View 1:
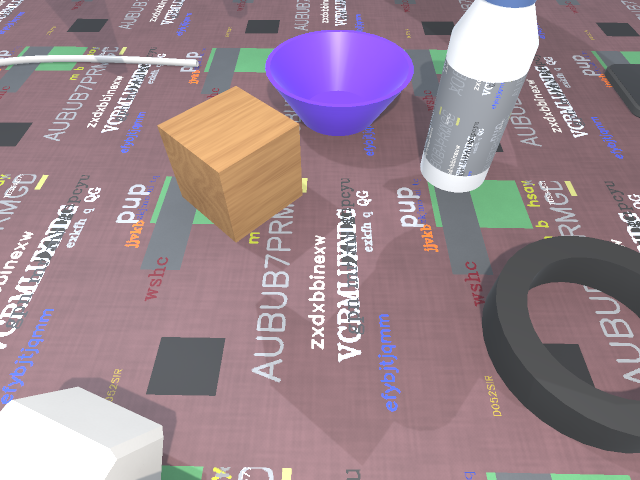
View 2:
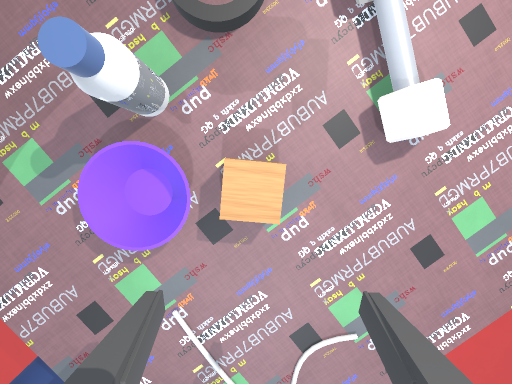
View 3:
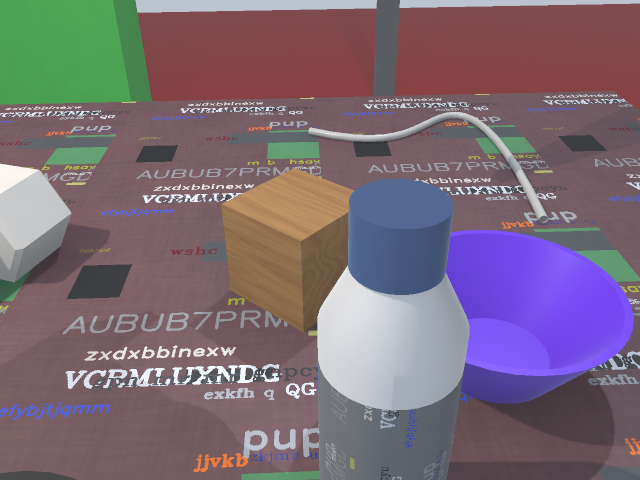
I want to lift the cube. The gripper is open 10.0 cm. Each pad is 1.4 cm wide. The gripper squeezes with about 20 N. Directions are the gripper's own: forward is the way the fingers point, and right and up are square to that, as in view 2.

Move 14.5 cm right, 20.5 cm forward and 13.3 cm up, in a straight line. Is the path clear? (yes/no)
no

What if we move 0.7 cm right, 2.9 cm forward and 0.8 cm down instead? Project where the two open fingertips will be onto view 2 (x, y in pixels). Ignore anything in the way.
(190, 274) and (351, 276)

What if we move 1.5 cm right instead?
(195, 300) and (389, 301)
